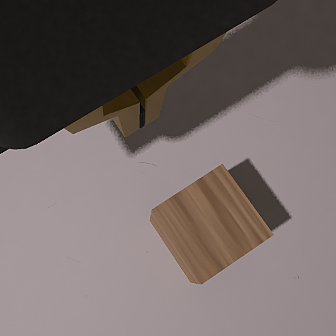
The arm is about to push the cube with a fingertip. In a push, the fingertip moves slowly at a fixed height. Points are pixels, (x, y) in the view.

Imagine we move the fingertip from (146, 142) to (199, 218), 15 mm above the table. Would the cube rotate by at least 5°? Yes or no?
No
